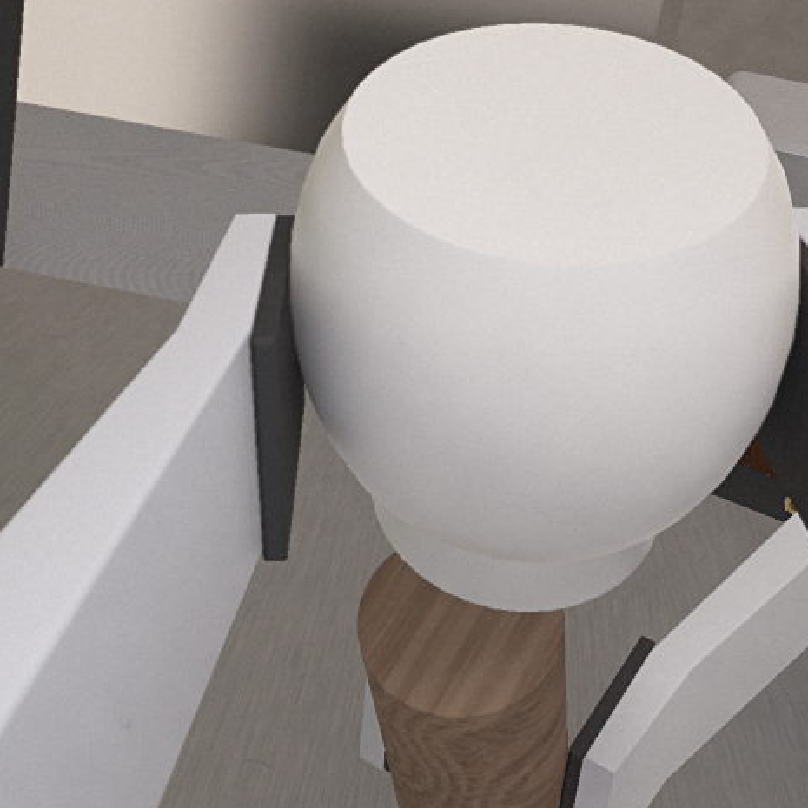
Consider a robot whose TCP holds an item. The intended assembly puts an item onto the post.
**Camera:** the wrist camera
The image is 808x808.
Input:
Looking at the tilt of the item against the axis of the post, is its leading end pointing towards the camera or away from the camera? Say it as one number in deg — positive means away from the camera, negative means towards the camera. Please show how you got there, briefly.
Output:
Leading end at (514, 484)
30 mm back along its center line: (534, 289)
If it were straight, that would be at (500, 291)
The difference has a component of 0.5 px towards the camera
At about 7.08 px/mm, that's 0.5 / 7.08 = 0.1 mm
Its back end leans asin(0.1 / 30) = 0° that way
Answer: 0

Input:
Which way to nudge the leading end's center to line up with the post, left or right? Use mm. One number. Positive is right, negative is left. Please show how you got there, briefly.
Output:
Leading end at (514, 484), post at (459, 616)
Gap along the axis ≈ 19.0 mm
Pushed straight on, it lands at (521, 580)
Its miss has a component of 65.1 px right
Scale that way ≈ 8.17 px/mm
Offset = 65.1 / 8.17 = 8.0 mm
Answer: -8.0

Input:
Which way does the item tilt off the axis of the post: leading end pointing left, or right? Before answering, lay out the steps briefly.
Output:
Leading end at (514, 484)
30 mm back along its center line: (534, 289)
If it were straight, that would be at (500, 291)
The difference has a component of 33.6 px right
At about 10.38 px/mm, that's 33.6 / 10.38 = 3.2 mm
Its back end leans asin(3.2 / 30) = 6° that way, so its leading end points left
Answer: Left

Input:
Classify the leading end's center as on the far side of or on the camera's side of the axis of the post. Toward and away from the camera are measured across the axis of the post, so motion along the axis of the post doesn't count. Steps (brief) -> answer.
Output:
Leading end at (514, 484), post at (459, 616)
Gap along the axis ≈ 19.0 mm
Pushed straight on, it lands at (521, 580)
Its miss has a component of 31.7 px away from the camera
Scale that way ≈ 7.28 px/mm
Offset = 31.7 / 7.28 = 4.4 mm
Answer: Far side
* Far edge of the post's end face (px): (452, 529)
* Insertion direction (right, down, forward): [0.12, 0.77, 0.62]
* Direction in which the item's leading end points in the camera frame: [0.01, 0.78, 0.63]
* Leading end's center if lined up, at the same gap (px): (446, 522)
